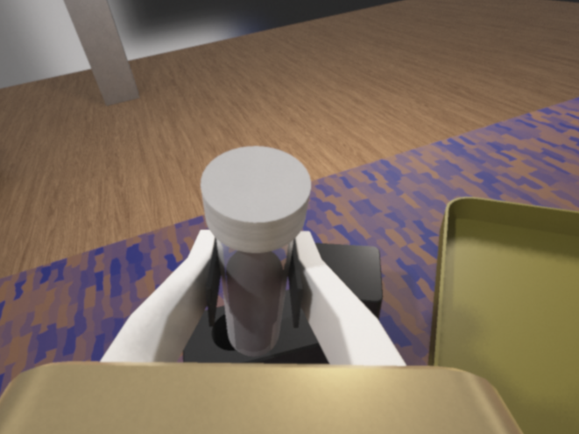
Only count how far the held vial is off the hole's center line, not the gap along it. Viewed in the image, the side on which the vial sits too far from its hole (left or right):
Right
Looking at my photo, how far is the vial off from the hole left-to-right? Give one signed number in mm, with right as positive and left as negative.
+11 mm
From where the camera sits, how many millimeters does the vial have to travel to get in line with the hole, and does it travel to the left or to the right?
11 mm, to the left
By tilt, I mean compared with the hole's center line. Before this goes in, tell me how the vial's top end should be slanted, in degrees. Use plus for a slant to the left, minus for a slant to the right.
+5°
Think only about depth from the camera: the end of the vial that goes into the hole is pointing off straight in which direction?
Away from the camera
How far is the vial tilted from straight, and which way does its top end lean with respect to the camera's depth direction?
11 degrees, top end toward the camera
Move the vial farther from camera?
Yes
